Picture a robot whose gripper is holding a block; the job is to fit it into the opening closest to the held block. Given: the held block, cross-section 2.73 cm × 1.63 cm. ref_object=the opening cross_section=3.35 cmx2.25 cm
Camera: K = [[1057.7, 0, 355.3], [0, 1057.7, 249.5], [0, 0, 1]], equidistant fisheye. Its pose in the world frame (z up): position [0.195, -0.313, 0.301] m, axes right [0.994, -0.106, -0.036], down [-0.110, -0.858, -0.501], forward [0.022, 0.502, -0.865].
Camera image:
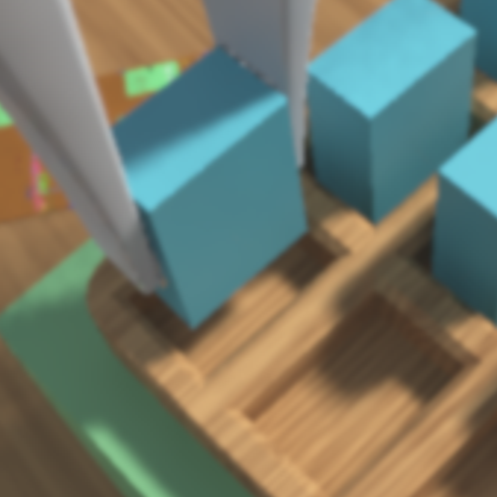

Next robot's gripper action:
It's lined up and straight, so slide it straight in.

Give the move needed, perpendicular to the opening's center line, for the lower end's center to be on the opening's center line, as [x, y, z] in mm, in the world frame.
[0.8, -1.2, 0.0]

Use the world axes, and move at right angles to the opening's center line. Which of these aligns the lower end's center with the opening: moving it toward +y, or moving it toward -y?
-y

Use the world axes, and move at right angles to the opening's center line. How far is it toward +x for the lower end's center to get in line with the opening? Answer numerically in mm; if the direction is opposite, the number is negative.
0.8

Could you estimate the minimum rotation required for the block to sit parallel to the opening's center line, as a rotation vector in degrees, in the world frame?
[0, 0, 0]

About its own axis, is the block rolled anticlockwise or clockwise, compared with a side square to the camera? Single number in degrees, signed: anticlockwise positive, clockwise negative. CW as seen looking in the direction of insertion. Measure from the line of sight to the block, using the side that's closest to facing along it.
27.4

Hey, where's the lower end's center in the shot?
(220, 251)

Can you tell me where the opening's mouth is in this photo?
(230, 273)

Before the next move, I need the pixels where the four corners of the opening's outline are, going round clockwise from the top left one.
(124, 293), (256, 183), (338, 252), (203, 372)

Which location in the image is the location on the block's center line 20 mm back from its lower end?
(202, 189)

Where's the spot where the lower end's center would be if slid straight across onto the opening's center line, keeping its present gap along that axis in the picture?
(225, 256)

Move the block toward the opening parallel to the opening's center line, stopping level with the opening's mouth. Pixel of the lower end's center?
(225, 268)
